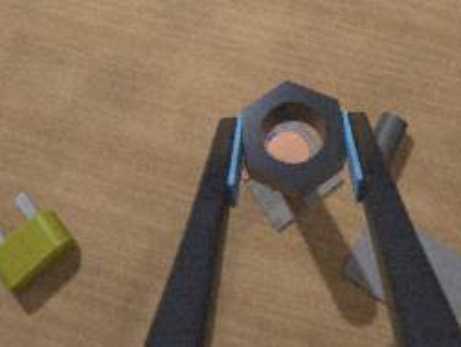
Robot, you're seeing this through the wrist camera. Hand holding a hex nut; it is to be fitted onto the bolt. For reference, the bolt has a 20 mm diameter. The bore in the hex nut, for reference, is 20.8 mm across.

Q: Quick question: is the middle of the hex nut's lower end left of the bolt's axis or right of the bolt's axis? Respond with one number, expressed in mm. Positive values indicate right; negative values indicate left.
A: +3
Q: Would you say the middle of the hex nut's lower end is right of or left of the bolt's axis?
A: right
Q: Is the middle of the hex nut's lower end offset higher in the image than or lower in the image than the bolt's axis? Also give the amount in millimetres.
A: 4 mm lower
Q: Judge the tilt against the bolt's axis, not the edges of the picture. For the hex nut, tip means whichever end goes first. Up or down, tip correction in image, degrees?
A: Up 9°
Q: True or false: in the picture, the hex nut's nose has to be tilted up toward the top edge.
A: True
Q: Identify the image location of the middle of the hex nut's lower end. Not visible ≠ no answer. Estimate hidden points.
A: (293, 148)
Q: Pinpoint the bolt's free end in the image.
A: (288, 153)
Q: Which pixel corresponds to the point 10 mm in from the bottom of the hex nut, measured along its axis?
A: (293, 138)
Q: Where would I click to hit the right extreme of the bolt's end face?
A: (309, 152)
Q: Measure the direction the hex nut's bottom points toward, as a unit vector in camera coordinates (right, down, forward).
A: [0.04, 0.48, 0.88]
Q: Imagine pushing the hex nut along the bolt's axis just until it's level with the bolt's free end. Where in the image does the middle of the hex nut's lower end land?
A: (294, 162)
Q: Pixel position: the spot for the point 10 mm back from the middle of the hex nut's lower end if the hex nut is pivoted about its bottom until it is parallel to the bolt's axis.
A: (293, 143)
